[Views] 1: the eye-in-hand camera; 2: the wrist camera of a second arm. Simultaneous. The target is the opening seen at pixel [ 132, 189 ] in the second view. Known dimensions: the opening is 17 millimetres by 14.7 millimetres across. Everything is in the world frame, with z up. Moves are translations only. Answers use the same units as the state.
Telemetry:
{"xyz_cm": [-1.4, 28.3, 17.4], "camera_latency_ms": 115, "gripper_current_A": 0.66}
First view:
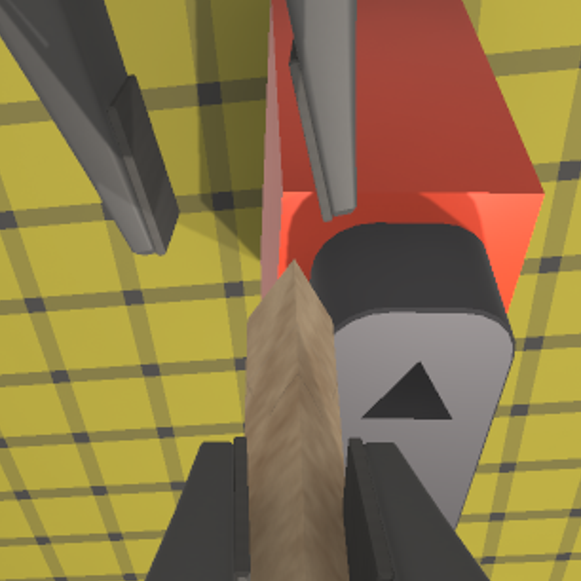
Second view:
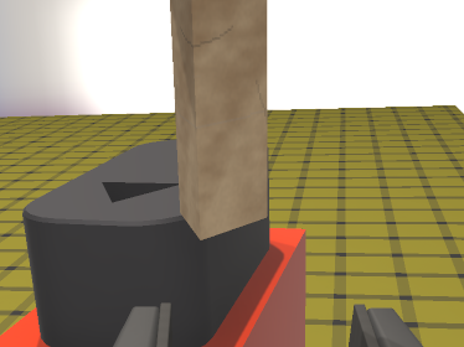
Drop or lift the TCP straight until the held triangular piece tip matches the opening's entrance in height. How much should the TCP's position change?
[0.0, 0.0, -0.1]
